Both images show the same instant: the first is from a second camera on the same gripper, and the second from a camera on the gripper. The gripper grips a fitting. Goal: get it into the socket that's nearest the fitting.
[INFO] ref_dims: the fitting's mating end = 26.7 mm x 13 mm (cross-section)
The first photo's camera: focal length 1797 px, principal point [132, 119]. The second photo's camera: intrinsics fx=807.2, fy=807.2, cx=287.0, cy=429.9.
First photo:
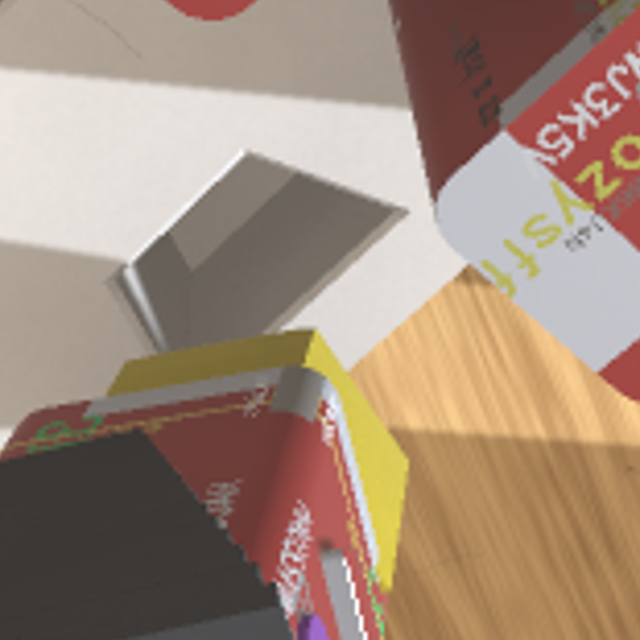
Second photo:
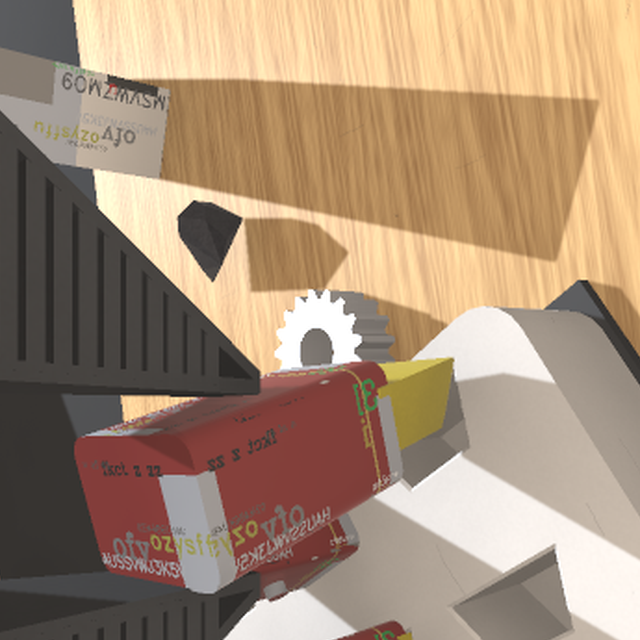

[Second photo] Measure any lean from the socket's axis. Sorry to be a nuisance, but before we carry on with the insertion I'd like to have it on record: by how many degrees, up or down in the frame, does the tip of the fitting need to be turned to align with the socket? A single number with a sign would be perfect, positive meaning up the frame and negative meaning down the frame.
-13°

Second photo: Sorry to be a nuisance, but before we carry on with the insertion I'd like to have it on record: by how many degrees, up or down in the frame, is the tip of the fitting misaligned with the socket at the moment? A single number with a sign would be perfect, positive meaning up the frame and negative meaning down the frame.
+13°

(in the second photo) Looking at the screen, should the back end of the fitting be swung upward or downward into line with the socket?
upward

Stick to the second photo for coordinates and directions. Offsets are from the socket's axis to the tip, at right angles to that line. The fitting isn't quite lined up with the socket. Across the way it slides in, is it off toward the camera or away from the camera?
toward

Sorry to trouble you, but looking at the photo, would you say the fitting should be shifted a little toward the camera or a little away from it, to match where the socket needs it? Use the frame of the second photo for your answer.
away

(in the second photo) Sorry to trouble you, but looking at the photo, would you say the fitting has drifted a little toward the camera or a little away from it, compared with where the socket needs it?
toward

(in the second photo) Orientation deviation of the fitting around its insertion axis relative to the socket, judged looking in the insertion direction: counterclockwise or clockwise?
clockwise

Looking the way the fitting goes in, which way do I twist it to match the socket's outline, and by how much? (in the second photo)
Counterclockwise, 32°

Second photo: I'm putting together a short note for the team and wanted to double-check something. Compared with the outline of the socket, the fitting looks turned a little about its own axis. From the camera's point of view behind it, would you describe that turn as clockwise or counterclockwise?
Clockwise

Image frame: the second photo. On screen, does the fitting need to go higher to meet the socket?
No

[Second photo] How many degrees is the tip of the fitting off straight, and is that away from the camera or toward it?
5°, away from the camera

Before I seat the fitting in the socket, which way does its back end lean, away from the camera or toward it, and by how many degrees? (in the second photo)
Toward the camera, by 5 degrees.

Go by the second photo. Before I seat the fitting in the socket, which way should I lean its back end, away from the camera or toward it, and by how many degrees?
Away from the camera, by 5 degrees.
